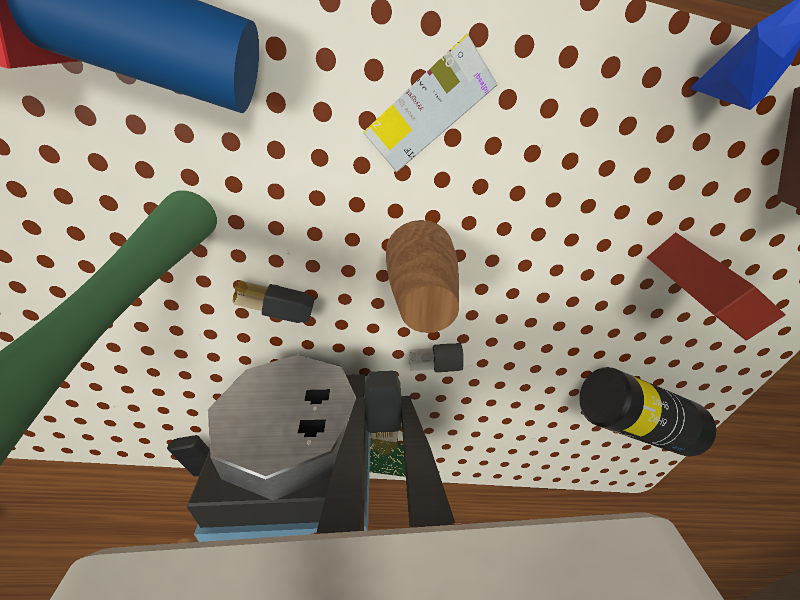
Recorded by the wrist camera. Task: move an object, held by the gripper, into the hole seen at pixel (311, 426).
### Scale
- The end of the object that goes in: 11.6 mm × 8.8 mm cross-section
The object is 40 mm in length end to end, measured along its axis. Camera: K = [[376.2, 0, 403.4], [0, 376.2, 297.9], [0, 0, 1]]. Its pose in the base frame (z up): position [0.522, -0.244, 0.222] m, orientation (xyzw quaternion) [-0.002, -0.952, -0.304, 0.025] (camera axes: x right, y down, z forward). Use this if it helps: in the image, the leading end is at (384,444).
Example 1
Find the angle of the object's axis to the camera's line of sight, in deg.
37

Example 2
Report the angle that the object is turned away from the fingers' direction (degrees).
89

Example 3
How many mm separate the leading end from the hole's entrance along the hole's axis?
1.4 mm

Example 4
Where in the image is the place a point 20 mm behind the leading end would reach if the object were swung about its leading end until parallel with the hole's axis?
(383,416)

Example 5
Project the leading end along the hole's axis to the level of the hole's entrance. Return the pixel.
(384,445)

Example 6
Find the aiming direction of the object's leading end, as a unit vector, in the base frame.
[0.00, 1.00, 0.06]

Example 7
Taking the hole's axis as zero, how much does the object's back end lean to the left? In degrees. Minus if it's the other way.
0

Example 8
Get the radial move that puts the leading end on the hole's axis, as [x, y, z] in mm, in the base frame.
[34.4, 0.0, -11.9]

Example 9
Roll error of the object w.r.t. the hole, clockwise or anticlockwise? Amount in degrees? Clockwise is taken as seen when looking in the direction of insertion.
1 degree anticlockwise

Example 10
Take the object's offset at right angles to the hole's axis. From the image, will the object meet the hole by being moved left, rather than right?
Yes

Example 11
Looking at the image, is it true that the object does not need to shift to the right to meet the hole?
Yes

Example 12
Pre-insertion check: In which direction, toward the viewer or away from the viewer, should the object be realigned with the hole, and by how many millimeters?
Away from the viewer, 17.8 mm

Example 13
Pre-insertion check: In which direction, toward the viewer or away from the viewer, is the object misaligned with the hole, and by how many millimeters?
Toward the viewer, 17.8 mm

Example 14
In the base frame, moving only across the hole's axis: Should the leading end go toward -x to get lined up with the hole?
no

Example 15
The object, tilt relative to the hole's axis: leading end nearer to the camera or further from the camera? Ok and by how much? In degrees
4 degrees nearer

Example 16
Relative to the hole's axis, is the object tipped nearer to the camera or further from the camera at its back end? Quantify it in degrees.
4 degrees further

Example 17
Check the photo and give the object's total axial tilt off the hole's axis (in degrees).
4
